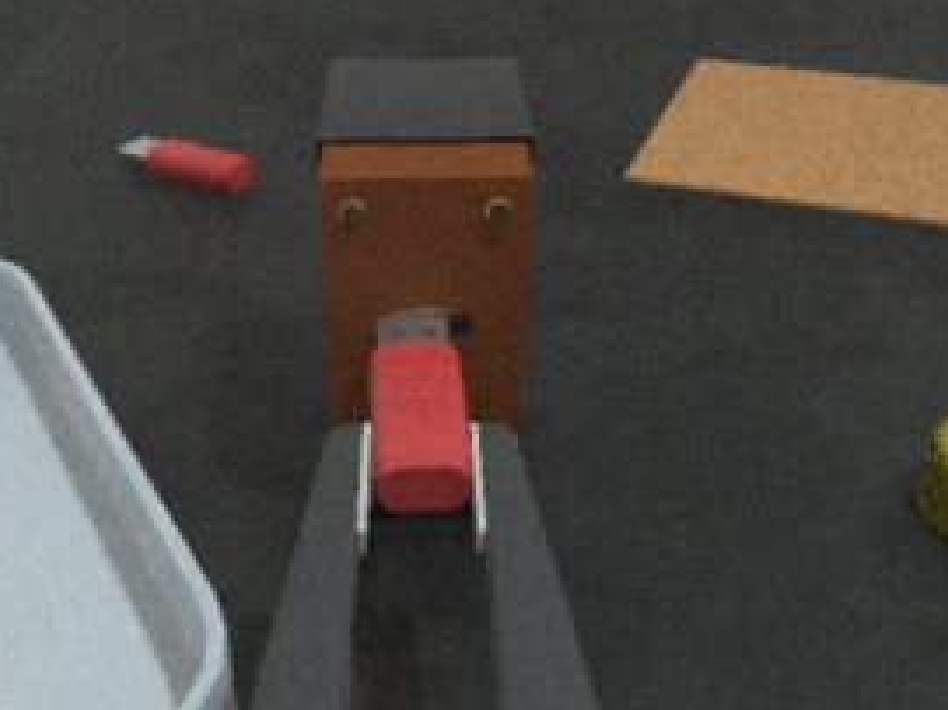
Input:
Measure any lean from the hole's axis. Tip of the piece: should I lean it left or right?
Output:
Right.

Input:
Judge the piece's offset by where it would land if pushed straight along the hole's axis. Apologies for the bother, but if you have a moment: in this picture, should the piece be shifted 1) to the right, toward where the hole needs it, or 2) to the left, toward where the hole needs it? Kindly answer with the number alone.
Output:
1
